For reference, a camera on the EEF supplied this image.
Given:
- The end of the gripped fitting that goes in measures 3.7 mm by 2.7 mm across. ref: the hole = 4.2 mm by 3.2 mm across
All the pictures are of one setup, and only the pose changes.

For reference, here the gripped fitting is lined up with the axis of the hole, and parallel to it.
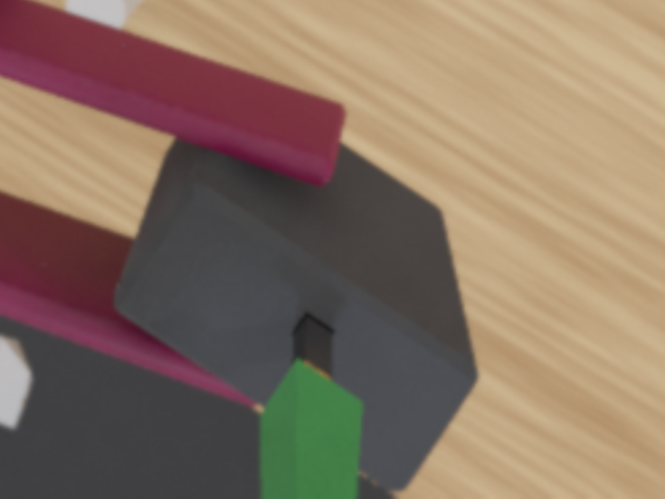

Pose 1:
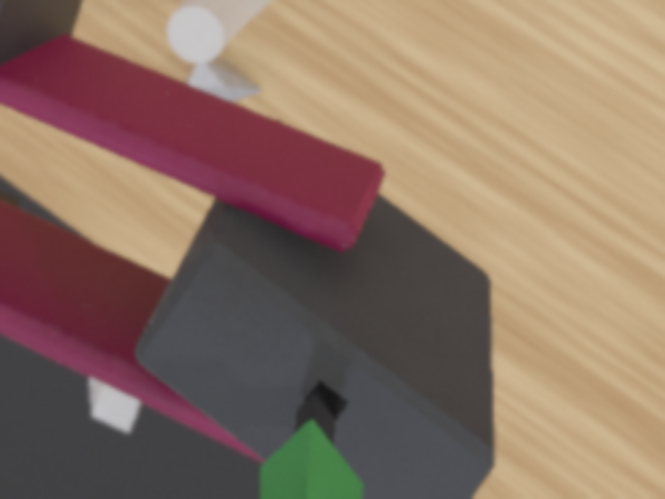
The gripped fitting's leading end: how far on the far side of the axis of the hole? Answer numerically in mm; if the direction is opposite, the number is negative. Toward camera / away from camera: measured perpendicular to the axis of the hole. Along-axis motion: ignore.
0.9
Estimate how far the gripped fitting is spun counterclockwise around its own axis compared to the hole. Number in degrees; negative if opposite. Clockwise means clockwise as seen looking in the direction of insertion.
-15
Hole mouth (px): (326, 402)
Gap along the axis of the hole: 1.2 mm
